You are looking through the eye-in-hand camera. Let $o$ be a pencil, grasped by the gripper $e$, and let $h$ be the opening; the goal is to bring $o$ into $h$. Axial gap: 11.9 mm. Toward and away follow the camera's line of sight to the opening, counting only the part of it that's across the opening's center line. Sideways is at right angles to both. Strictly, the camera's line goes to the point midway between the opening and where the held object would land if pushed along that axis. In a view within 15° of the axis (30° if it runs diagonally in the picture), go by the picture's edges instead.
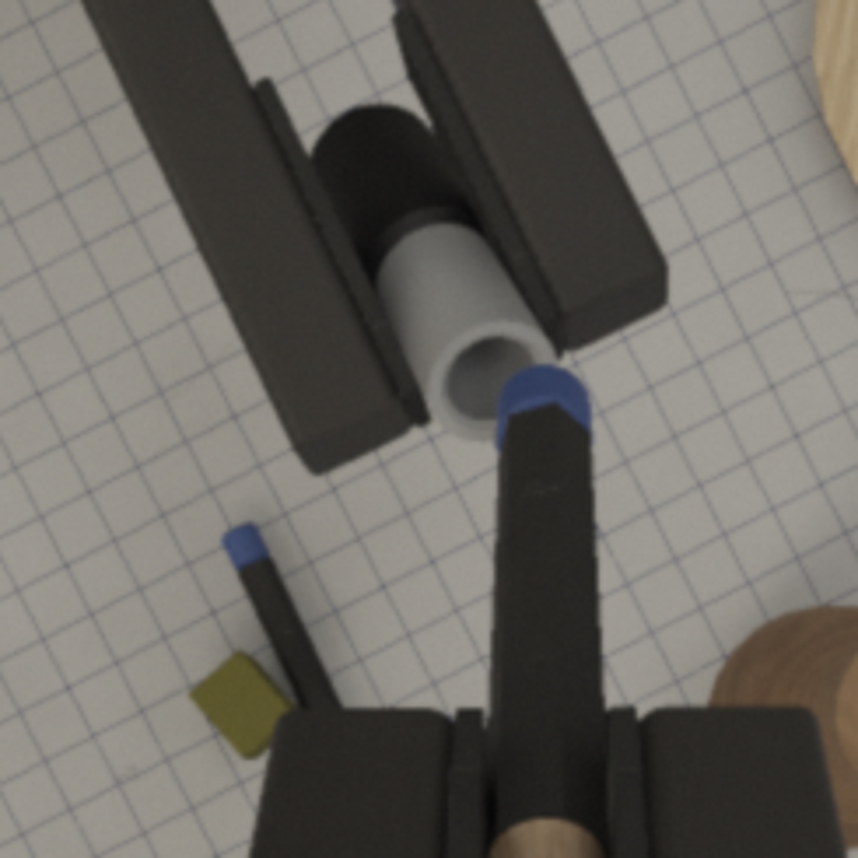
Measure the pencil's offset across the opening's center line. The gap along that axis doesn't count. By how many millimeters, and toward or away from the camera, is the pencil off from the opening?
2.7 mm toward the camera.
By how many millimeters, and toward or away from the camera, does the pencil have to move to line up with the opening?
2.7 mm away from the camera.
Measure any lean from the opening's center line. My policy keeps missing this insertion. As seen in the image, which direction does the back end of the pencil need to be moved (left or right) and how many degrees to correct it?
Right, 12.2 degrees
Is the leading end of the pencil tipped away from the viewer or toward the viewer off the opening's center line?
Away
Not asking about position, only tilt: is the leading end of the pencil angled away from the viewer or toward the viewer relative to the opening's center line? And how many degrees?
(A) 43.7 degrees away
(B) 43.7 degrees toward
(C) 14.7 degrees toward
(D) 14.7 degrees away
D
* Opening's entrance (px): x=493, y=383
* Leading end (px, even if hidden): x=544, y=404
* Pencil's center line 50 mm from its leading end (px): x=545, y=657
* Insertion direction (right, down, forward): [-0.29, -0.67, 0.69]
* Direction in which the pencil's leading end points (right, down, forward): [0.01, -0.60, 0.80]
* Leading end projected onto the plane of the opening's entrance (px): x=510, y=347
